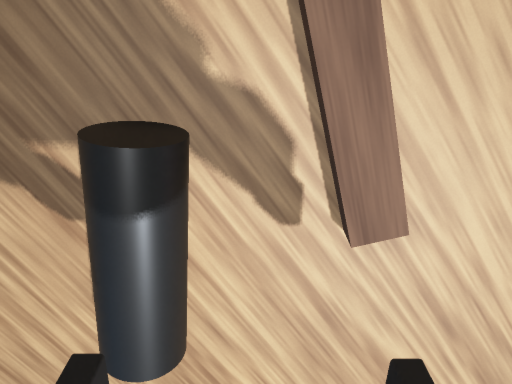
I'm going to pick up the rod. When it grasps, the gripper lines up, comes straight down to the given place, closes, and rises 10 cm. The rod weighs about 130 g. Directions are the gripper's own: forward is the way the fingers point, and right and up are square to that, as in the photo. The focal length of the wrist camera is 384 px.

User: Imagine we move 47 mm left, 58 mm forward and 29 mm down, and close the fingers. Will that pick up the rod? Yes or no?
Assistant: Yes

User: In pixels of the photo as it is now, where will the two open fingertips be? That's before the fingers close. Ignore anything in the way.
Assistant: (60, 322) and (243, 325)

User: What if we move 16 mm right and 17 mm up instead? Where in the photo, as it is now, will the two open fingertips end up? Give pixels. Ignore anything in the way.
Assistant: (155, 337) and (445, 342)

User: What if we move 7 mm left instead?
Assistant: (85, 377) and (362, 381)

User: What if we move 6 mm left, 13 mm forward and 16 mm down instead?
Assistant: (110, 379) and (351, 383)

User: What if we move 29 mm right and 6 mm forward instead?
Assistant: (202, 363) and (464, 367)

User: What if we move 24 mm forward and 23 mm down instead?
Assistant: (136, 370) and (358, 374)

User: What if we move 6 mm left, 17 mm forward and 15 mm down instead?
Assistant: (114, 368) and (349, 372)

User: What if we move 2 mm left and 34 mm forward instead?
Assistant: (134, 307) and (354, 311)
